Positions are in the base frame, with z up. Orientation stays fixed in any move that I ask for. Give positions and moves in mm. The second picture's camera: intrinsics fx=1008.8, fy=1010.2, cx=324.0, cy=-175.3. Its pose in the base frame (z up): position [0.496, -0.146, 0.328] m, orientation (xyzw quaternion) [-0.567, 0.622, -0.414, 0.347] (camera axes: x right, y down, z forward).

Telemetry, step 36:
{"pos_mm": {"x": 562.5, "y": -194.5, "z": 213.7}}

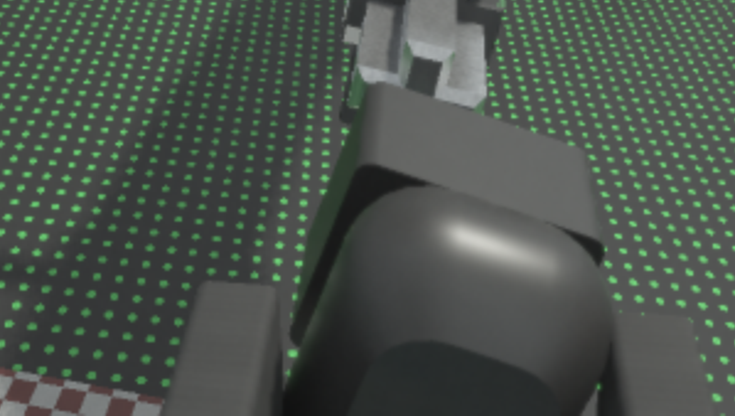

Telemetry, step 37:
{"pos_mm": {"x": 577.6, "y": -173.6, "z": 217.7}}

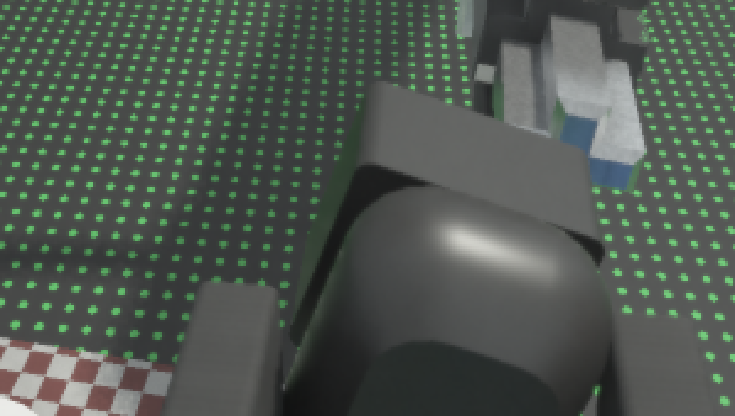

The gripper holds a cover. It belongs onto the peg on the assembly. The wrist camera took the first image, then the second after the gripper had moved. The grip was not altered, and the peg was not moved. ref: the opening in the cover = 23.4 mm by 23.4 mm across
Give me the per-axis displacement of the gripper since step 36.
{"x": 15.1, "y": 20.9, "z": 4.0}
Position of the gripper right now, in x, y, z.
{"x": 577.6, "y": -173.6, "z": 217.7}
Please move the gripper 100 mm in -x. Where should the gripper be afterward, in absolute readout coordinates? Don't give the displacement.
{"x": 477.6, "y": -173.6, "z": 217.7}
